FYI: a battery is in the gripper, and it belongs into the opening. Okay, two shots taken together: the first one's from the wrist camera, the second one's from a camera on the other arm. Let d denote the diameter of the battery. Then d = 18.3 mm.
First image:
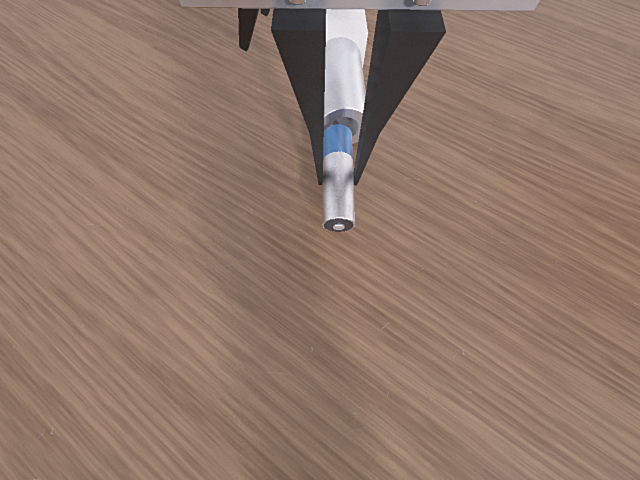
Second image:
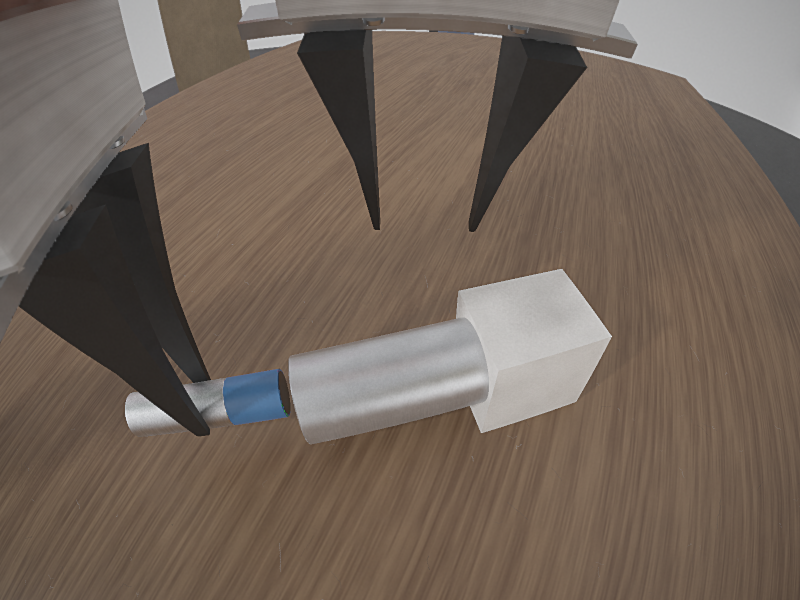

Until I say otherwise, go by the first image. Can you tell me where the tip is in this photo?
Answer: (337, 134)
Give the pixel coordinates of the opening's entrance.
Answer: (343, 128)
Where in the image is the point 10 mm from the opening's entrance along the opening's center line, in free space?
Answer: (344, 140)
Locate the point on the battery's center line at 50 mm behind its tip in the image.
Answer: (338, 202)
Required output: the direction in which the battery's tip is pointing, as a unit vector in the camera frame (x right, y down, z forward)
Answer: [0.01, -0.92, 0.39]
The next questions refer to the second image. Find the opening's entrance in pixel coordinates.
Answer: (299, 400)
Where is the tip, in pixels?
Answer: (284, 392)
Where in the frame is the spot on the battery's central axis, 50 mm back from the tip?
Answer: (166, 410)
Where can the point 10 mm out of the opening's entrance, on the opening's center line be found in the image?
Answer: (273, 405)
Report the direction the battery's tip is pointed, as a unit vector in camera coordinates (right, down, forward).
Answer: [0.98, -0.18, 0.12]
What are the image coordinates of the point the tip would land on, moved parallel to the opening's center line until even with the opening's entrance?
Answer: (298, 389)
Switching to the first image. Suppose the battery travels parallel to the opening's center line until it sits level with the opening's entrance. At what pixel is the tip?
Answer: (337, 128)
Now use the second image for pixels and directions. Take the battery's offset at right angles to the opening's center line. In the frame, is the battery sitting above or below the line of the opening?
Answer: Above
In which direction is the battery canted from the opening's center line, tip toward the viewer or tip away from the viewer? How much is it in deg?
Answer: Toward, 1 deg
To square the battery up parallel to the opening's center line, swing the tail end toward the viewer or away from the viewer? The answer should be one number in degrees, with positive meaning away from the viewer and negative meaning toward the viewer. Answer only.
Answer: -1
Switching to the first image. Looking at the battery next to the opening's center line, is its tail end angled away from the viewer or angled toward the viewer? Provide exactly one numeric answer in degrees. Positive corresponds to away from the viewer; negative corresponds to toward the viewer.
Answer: 0
